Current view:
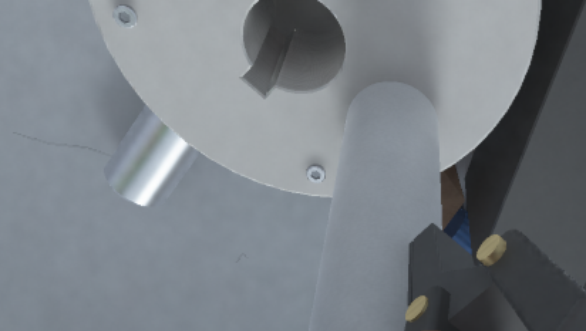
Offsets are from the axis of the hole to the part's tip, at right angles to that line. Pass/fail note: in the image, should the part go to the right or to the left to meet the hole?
To the left
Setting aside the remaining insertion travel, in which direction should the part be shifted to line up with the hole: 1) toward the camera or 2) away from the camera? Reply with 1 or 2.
1
